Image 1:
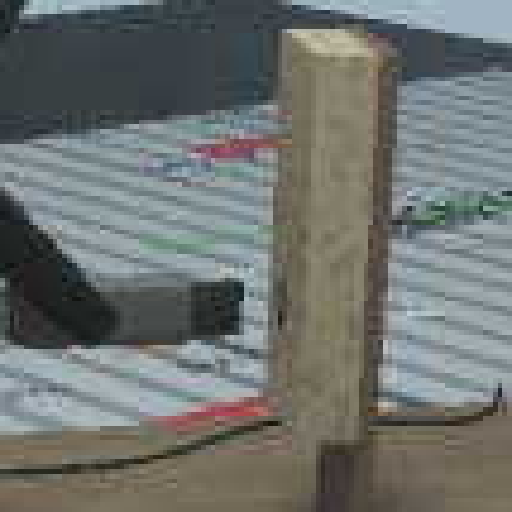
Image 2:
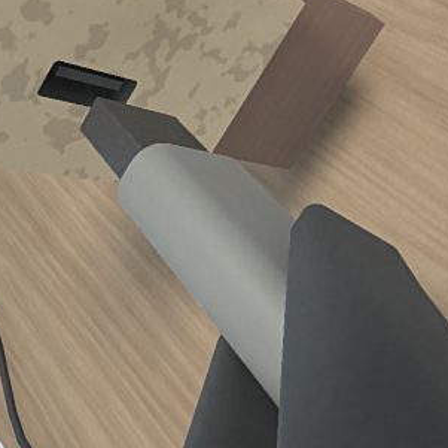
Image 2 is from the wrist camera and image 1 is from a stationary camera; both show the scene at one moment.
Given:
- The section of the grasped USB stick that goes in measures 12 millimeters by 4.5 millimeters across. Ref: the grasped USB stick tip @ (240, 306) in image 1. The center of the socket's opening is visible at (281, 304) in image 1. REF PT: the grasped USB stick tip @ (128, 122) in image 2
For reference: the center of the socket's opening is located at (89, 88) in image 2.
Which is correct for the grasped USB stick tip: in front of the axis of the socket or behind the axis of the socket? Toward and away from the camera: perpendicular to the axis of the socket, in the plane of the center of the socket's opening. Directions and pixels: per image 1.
in front

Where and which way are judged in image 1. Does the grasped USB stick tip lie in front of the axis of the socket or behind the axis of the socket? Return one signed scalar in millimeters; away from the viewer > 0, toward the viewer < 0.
-1.4

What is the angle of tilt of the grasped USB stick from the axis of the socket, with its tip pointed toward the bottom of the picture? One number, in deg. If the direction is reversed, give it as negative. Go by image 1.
-1

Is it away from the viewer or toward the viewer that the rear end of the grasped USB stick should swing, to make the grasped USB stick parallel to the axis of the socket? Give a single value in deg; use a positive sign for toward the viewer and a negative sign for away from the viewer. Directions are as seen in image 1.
-3

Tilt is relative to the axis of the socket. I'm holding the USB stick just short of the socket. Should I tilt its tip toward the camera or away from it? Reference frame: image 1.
Toward the camera.
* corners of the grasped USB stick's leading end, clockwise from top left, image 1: (238, 277), (244, 283), (241, 336), (236, 330)
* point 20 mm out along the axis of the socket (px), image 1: (193, 305)
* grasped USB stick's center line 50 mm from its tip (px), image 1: (18, 313)
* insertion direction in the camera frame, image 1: [0.98, -0.04, 0.17]
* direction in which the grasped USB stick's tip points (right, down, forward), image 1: [0.97, -0.06, 0.23]
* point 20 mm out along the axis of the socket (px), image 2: (161, 185)
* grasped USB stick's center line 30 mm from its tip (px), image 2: (274, 286)
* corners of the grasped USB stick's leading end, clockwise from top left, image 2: (96, 95), (175, 115), (158, 146), (77, 129)
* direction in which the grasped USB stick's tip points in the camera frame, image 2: [-0.61, -0.47, 0.64]
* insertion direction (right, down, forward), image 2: [-0.58, -0.53, 0.63]
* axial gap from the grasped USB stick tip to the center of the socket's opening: 9.8 mm
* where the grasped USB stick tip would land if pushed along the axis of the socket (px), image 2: (95, 78)
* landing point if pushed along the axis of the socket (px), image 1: (283, 306)
